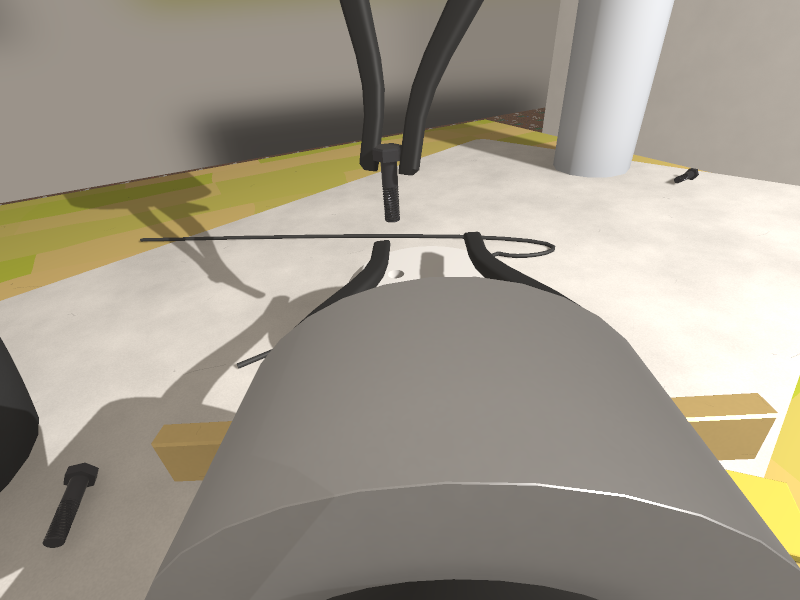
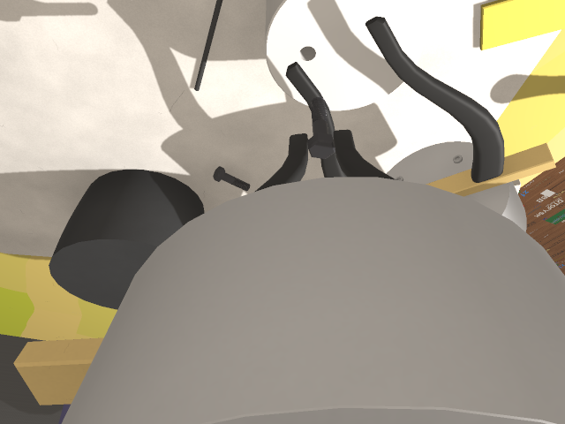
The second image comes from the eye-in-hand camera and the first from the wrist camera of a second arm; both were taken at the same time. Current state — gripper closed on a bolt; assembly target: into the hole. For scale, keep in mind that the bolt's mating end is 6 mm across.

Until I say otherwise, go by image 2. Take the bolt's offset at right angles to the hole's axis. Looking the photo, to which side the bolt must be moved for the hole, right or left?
Left
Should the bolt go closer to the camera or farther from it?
Closer
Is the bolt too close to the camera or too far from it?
Too far
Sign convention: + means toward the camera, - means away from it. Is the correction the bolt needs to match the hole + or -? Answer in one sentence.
The correction is +.
